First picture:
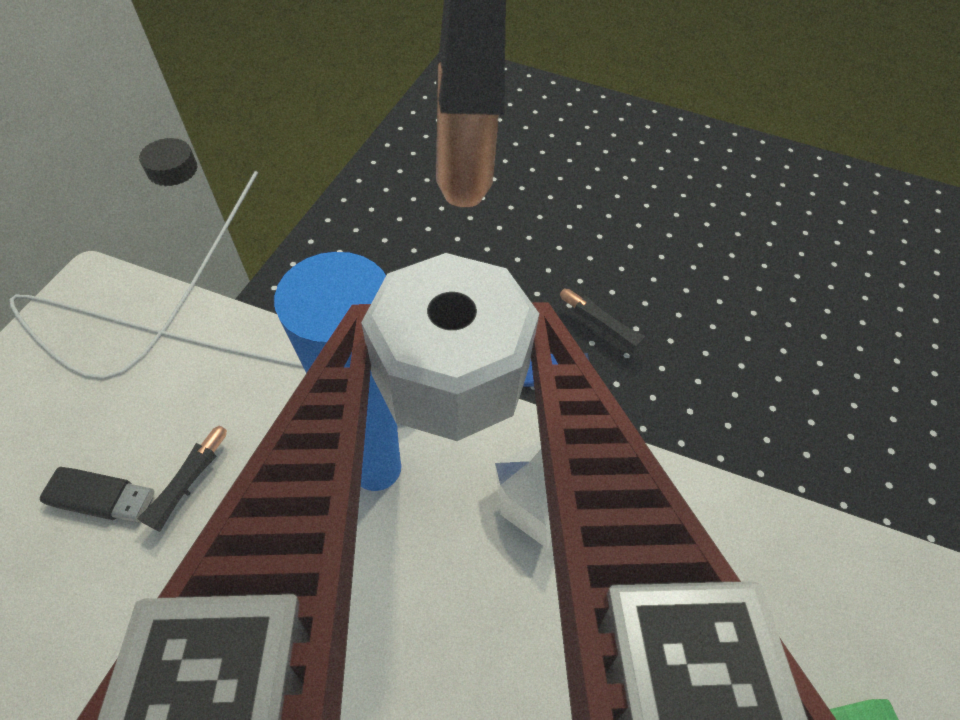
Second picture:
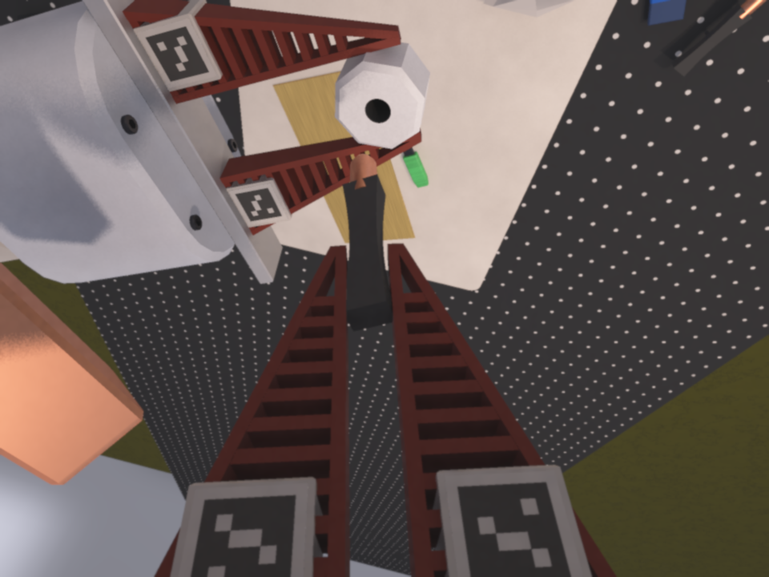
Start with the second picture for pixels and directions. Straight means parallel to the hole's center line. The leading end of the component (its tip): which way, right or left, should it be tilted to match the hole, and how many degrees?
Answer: Right, 11.7°
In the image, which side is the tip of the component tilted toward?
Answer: Left
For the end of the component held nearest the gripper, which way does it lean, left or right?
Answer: right
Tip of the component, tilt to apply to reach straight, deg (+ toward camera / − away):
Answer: 4.6°
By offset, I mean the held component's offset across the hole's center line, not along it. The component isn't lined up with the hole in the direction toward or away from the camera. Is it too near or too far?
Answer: Too far
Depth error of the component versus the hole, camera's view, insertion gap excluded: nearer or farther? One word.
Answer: farther
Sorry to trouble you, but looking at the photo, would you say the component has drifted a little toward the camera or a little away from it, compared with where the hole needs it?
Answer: away
